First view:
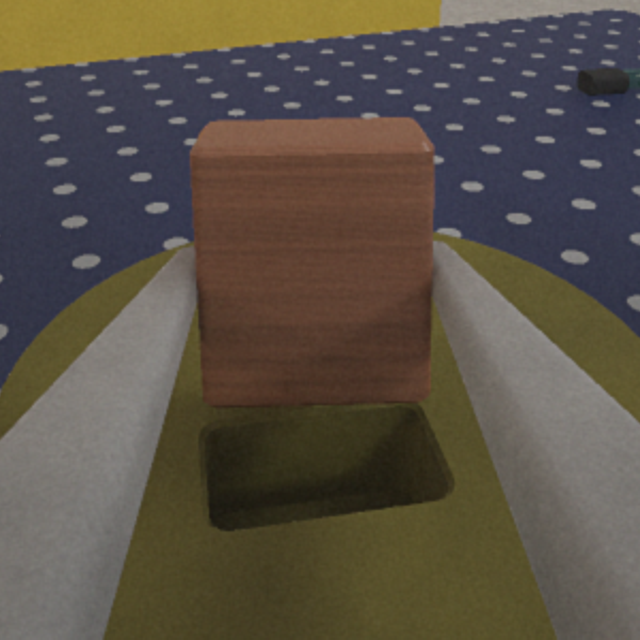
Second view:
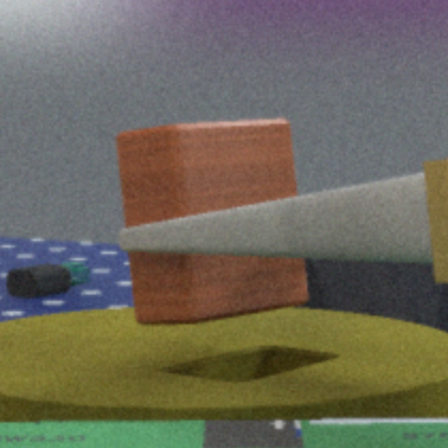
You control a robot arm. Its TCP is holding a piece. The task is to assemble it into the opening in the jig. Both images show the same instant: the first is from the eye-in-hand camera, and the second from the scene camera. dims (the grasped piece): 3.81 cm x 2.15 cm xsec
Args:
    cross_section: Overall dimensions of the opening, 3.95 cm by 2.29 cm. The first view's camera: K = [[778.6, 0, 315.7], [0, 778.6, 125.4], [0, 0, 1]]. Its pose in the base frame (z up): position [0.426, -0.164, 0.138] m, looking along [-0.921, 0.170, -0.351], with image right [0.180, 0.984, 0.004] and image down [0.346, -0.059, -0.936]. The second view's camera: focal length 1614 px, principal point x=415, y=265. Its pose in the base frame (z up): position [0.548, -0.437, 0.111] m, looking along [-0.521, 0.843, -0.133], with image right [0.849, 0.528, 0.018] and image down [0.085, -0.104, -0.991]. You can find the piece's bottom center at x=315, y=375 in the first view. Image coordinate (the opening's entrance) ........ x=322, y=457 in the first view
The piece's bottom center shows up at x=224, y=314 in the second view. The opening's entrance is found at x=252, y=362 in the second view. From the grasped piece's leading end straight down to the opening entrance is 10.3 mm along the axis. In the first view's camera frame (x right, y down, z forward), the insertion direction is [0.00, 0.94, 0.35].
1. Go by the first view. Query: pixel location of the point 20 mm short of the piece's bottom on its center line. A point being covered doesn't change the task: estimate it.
x=313, y=269

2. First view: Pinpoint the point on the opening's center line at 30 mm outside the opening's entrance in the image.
x=323, y=308

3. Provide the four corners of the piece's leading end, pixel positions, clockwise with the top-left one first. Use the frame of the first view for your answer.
x=220, y=351, x=408, y=346, x=424, y=402, x=208, y=408

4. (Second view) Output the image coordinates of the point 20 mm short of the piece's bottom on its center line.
x=215, y=229

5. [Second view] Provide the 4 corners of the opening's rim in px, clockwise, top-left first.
x=158, y=370, x=264, y=344, x=341, y=355, x=238, y=382

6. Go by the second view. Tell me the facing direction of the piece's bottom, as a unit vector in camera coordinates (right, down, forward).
[0.10, 0.99, 0.05]

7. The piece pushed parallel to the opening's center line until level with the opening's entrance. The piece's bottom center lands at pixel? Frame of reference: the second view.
x=224, y=358

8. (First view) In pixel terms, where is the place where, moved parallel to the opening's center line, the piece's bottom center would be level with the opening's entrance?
x=315, y=421

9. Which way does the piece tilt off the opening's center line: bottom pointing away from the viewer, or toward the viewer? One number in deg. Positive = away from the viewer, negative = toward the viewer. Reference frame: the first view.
-8.1

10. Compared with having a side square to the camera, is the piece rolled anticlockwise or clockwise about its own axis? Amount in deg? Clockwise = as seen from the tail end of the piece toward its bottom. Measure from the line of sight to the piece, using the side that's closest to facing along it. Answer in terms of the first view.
0.6 deg anticlockwise

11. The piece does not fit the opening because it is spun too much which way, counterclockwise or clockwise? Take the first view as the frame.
clockwise

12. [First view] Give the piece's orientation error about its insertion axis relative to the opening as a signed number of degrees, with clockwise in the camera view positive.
9.2°

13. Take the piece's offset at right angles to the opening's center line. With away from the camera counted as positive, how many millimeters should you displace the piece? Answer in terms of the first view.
-8.7 mm
